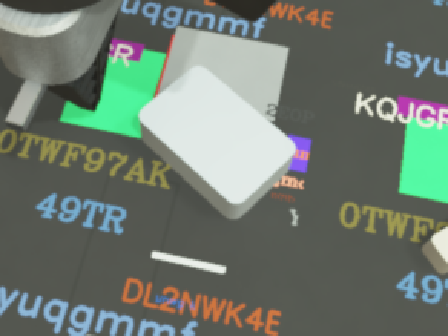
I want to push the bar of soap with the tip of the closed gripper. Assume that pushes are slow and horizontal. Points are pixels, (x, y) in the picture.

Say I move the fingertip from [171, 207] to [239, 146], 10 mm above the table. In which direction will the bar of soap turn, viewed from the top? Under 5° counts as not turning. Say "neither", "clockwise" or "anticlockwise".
anticlockwise
